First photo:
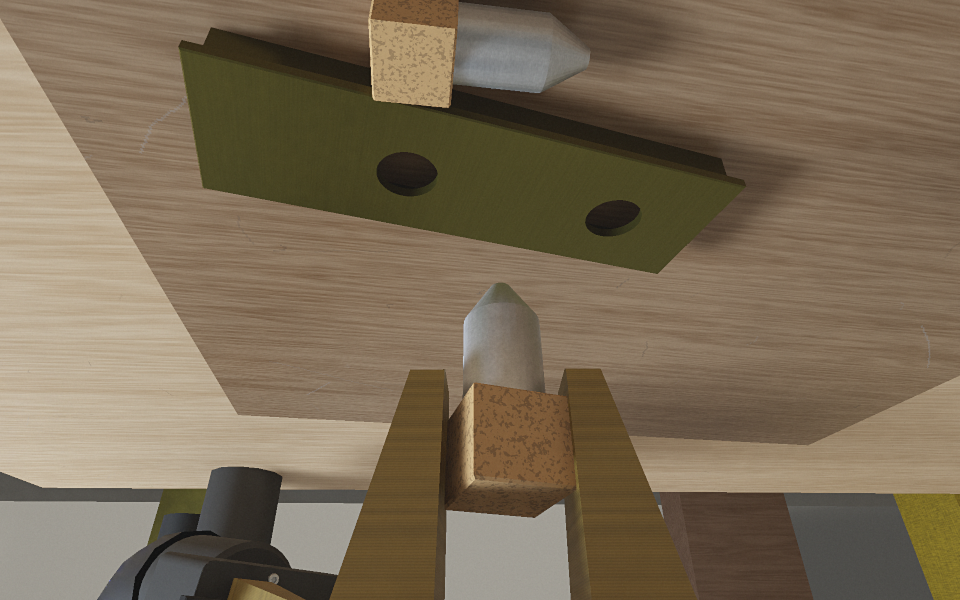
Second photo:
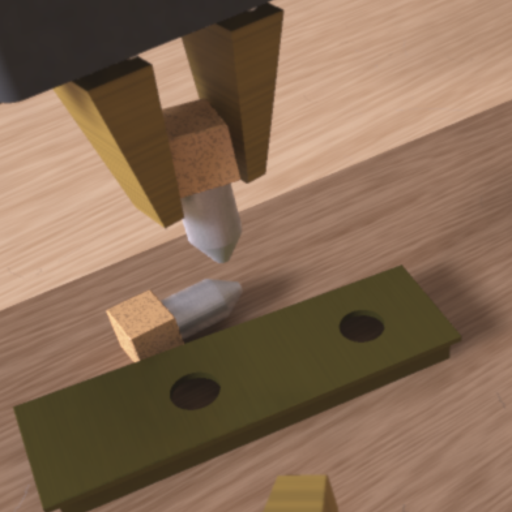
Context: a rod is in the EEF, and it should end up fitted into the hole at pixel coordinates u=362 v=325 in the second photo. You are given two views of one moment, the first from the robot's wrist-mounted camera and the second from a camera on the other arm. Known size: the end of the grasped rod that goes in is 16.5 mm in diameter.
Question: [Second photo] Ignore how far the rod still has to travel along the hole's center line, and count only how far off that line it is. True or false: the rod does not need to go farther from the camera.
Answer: False
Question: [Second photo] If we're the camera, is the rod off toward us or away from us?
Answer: toward us
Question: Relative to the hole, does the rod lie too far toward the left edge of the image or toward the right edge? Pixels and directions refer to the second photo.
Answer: It lies too far toward the left edge.
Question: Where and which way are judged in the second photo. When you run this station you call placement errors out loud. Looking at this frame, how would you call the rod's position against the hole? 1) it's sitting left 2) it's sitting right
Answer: 1
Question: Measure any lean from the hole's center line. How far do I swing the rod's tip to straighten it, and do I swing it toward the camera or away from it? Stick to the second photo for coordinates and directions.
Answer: 4°, away from the camera
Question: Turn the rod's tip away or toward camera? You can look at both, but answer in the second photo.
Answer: away
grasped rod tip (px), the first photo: (500, 288)
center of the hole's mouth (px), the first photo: (613, 219)
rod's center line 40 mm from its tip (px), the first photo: (506, 459)
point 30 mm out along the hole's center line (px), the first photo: (627, 303)
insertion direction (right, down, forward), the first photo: [0.00, -0.85, 0.53]
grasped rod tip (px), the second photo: (222, 258)
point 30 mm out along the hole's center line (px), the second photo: (357, 263)
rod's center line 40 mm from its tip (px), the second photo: (189, 143)
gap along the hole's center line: 40.3 mm
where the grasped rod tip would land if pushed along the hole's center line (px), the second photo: (244, 345)
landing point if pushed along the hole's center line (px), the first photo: (497, 162)
